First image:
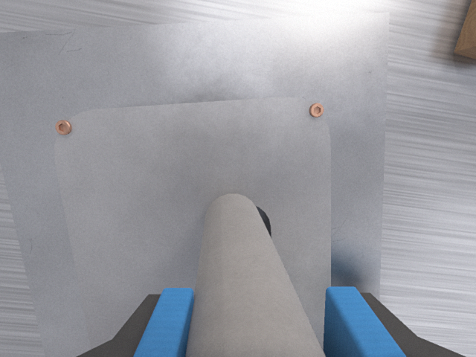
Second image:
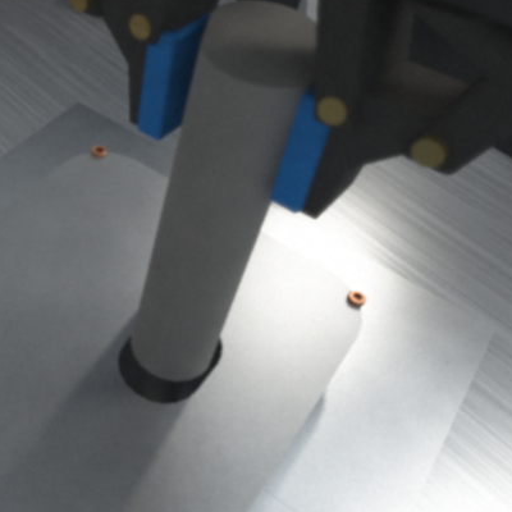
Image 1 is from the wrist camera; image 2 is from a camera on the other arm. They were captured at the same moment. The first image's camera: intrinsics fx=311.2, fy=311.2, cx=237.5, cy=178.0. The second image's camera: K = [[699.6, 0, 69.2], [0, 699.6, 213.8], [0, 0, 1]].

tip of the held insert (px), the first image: (237, 229)
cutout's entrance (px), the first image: (244, 240)
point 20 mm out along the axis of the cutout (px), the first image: (249, 265)
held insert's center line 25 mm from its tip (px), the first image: (242, 256)
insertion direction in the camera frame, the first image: [-0.07, -0.21, 0.98]
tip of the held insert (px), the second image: (175, 332)
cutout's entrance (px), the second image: (171, 352)
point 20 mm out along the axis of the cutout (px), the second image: (184, 305)
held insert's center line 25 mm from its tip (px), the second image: (194, 268)
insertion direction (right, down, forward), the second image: [-0.06, 0.69, 0.72]
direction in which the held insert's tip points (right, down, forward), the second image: [-0.08, 0.71, 0.70]
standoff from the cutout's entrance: 1.1 mm
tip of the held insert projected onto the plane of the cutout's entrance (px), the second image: (174, 334)
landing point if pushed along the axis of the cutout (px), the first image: (237, 228)
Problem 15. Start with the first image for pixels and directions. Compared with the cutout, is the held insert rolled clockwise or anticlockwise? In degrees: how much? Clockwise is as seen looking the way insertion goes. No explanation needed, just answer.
22 degrees anticlockwise
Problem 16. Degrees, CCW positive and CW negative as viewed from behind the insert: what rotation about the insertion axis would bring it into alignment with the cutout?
-22°
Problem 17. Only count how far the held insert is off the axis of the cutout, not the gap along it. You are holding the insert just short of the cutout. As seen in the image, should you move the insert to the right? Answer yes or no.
Yes
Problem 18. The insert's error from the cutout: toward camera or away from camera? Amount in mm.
Toward camera, 5.5 mm.
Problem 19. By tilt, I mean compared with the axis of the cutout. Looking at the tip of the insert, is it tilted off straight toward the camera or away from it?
Away
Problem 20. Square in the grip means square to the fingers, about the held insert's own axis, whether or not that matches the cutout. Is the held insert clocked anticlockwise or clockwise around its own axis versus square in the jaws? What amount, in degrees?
25 degrees anticlockwise
